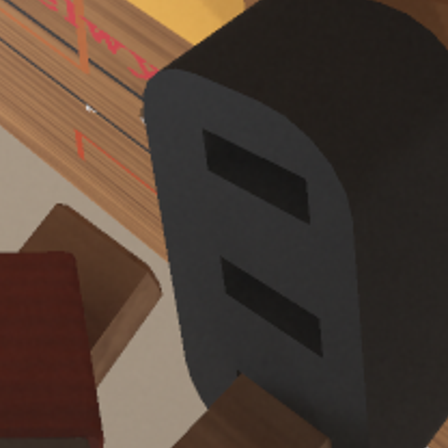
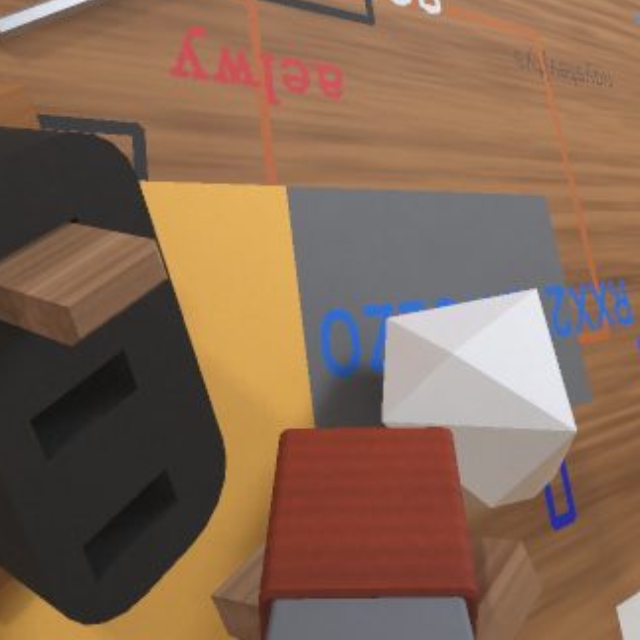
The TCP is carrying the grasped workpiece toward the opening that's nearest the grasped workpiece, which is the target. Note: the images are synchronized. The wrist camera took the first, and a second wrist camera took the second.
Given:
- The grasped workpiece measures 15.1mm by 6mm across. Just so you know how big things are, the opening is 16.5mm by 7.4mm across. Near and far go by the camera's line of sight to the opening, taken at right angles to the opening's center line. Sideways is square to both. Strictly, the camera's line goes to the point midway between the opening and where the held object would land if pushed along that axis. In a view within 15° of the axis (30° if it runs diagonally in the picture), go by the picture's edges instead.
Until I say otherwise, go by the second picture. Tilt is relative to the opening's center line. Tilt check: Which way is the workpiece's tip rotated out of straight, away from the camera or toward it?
The tip is rotated 18° away from the camera.

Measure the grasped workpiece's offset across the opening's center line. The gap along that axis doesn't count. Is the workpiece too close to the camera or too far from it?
Too far

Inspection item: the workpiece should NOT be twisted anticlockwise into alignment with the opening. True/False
False

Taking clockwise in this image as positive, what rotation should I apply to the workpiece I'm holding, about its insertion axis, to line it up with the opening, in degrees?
-6°

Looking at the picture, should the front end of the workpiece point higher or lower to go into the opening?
higher

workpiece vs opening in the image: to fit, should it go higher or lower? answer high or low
low
